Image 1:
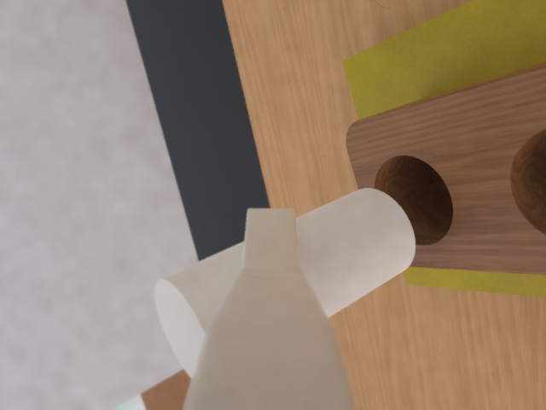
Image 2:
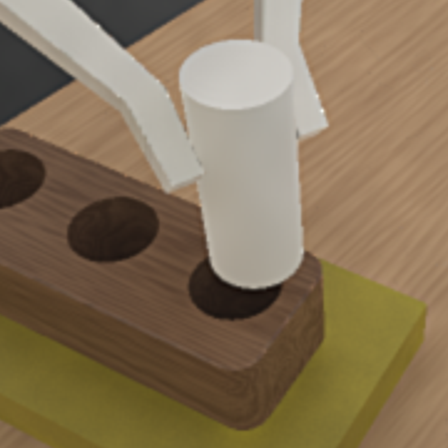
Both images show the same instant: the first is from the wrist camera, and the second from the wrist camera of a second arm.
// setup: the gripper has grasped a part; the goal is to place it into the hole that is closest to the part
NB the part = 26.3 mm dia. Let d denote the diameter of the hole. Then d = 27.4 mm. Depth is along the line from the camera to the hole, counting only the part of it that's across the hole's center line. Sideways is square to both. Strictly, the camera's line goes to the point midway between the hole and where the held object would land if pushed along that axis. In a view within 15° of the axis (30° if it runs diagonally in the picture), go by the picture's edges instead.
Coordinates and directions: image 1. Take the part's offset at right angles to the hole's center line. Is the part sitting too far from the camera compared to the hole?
Yes
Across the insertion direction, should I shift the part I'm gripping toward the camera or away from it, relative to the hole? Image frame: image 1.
I should shift it toward the camera.
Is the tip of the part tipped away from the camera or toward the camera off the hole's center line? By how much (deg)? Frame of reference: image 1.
0 deg
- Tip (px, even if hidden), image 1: (379,230)
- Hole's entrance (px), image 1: (410,201)
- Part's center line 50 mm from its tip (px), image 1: (237,306)
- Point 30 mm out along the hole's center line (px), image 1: (336,238)
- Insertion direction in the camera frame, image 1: [0.78, -0.32, 0.53]
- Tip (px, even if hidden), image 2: (257,254)
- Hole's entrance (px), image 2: (235,283)
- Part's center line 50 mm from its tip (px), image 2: (241,120)
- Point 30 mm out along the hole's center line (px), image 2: (225,211)
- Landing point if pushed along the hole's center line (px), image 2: (259,277)
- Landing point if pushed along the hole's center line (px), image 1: (402,218)
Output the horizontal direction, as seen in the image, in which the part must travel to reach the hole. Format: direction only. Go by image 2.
left
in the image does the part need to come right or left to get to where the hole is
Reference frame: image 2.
left
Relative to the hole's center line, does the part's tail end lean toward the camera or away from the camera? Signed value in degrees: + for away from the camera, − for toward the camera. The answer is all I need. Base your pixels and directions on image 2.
0
